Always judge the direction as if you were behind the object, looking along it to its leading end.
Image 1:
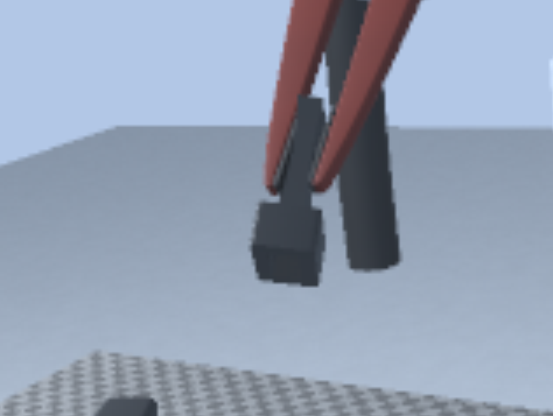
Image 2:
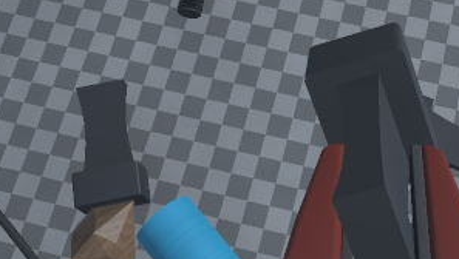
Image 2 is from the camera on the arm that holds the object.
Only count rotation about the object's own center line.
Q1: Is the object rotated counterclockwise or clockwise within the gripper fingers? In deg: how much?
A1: counterclockwise, 19°
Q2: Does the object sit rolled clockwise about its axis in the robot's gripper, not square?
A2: no
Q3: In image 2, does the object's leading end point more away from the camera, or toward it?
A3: away
